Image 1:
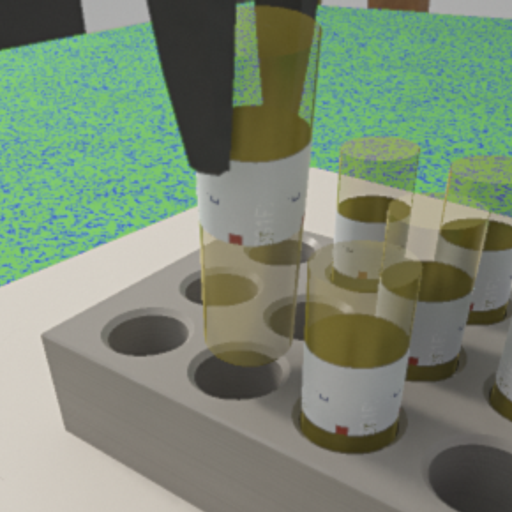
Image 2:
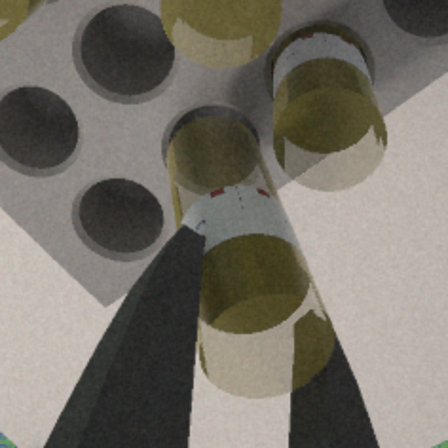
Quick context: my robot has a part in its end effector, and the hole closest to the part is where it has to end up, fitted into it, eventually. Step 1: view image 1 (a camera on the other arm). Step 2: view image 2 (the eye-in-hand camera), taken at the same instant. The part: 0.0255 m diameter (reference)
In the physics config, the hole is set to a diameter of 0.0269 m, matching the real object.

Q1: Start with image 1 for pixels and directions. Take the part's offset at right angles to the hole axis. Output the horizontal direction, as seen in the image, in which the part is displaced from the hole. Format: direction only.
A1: right
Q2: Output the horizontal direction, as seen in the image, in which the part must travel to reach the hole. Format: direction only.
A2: left
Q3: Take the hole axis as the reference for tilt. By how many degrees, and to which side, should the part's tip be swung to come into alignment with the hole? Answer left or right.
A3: 2 degrees, right
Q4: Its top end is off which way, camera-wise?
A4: Toward the camera.
